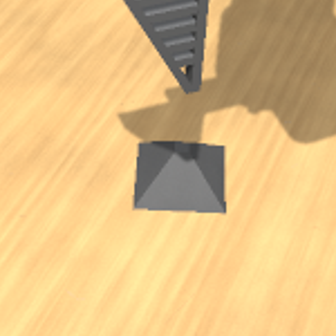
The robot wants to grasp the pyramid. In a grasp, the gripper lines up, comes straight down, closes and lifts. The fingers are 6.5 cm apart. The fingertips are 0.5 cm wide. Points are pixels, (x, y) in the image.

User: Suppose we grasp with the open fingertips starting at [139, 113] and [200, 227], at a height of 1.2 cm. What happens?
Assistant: It slips out as the fingers close.
